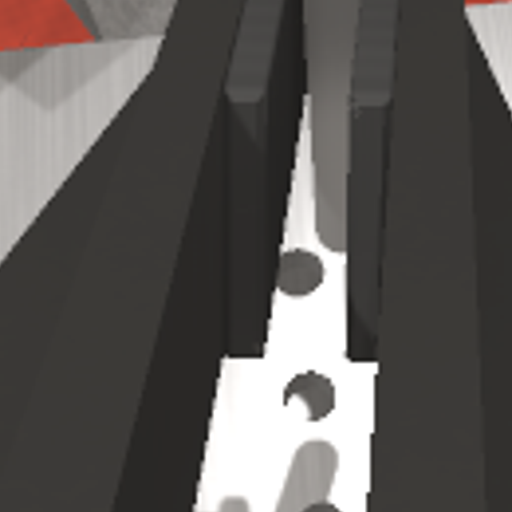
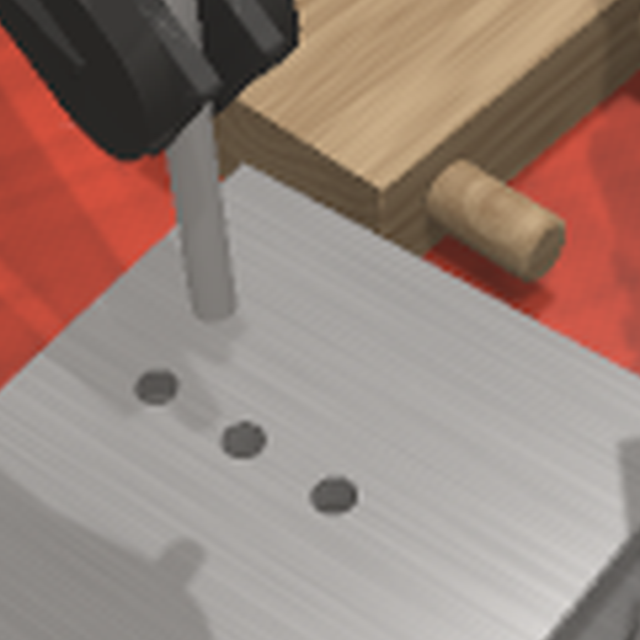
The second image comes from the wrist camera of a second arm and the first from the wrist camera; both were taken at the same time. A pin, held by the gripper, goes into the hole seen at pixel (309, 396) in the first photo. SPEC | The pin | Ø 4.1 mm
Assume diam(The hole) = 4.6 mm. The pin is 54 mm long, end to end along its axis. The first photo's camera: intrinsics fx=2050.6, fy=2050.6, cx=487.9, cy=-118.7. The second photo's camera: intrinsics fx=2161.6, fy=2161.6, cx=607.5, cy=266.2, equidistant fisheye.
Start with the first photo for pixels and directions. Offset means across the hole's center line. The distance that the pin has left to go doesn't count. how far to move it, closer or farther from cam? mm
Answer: closer, 2.9 mm
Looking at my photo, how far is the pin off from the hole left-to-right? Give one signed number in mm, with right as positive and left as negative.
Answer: +3.3 mm
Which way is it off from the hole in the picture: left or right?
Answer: Right
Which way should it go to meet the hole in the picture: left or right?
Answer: Left
